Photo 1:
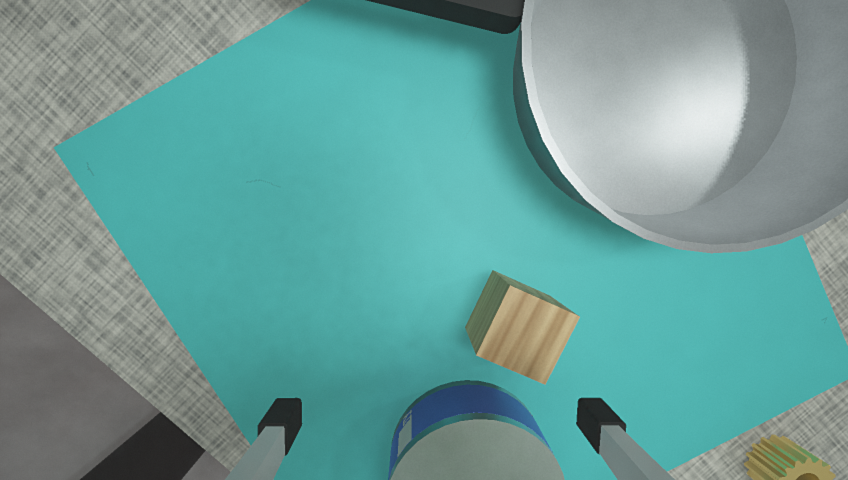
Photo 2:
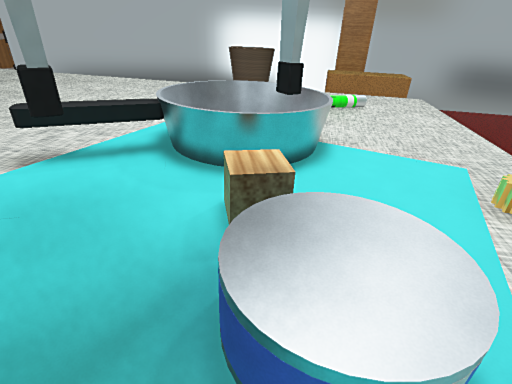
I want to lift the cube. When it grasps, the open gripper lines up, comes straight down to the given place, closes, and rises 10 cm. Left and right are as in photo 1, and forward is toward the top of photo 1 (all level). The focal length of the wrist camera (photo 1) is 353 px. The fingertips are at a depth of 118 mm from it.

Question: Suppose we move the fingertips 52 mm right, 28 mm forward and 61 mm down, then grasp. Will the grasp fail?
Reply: Yes
